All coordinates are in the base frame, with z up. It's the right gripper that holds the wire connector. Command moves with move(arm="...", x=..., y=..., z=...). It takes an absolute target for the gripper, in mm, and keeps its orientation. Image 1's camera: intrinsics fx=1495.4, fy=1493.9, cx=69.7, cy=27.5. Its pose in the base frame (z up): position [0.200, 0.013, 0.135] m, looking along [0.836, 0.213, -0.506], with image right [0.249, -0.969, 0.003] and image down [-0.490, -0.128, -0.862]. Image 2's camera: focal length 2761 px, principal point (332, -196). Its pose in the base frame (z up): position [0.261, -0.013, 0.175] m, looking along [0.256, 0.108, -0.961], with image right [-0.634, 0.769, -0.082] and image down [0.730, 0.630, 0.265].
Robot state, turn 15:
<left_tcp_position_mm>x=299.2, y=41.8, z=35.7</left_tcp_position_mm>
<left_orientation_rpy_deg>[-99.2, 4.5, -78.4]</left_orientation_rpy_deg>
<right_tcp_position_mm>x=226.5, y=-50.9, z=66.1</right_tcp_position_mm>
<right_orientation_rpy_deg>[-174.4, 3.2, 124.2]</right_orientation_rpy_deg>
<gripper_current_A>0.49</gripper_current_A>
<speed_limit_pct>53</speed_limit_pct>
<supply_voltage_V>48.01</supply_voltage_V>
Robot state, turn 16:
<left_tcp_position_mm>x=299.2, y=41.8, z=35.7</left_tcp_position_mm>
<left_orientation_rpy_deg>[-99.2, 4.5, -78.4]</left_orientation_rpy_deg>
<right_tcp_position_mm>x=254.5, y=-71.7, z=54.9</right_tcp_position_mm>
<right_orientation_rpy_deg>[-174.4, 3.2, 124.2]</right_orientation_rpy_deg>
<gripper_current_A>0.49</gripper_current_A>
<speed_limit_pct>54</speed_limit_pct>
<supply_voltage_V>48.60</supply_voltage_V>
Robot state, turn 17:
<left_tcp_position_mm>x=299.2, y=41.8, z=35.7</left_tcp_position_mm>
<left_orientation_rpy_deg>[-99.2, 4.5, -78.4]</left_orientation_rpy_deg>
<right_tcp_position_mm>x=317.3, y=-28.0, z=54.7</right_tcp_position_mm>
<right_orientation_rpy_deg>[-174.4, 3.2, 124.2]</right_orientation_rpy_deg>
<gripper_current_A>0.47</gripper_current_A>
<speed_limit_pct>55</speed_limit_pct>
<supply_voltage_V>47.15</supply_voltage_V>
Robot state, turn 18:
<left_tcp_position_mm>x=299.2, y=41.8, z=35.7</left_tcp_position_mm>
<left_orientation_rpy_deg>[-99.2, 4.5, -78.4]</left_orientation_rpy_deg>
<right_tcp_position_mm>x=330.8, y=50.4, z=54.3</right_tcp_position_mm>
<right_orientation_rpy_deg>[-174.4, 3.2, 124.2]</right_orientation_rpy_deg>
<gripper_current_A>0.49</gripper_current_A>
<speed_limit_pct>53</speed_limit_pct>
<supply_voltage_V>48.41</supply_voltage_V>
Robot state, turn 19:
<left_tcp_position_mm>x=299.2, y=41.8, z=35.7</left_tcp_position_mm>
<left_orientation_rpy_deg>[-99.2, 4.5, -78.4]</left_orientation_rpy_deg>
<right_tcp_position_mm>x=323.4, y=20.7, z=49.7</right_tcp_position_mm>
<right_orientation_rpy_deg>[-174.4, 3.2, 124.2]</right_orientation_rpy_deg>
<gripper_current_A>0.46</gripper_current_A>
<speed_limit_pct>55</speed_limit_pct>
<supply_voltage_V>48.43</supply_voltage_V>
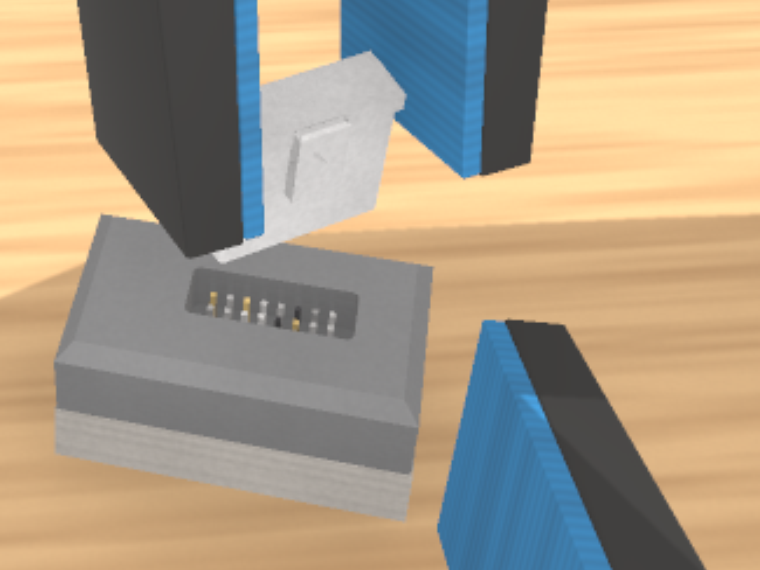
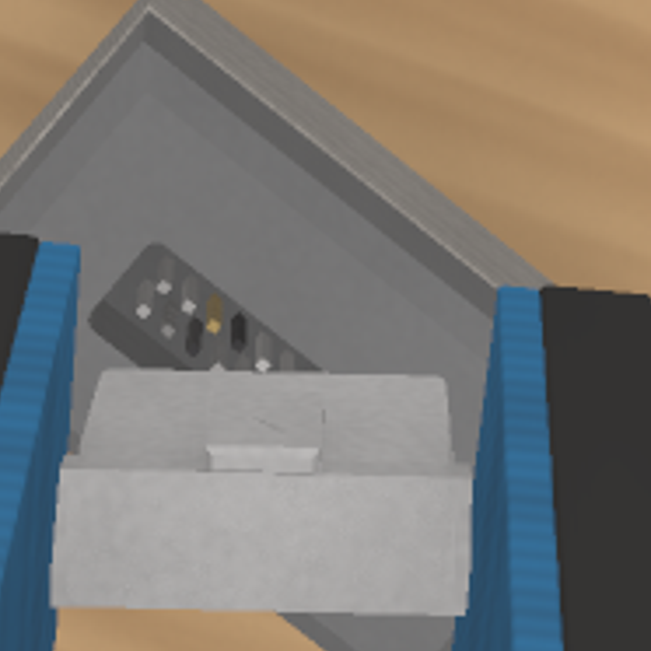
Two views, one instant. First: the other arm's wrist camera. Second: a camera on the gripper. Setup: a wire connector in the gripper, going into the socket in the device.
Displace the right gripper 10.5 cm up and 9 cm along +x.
move(arm="right", x=413.4, y=20.7, z=154.7)
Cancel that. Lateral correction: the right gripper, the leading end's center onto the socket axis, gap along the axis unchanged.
move(arm="right", x=327.5, y=21.7, z=50.4)
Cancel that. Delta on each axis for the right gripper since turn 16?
x=68.9, y=92.4, z=-5.2
